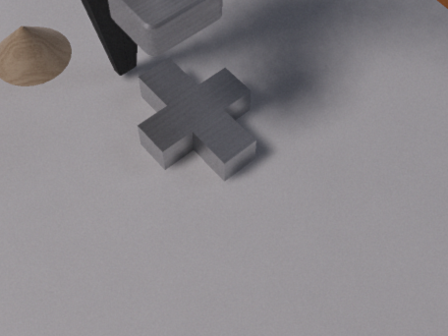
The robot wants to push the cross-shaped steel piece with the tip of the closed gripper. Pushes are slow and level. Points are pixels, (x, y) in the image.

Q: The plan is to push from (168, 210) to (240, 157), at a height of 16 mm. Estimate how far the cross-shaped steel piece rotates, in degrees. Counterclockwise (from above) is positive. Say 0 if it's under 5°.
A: 19
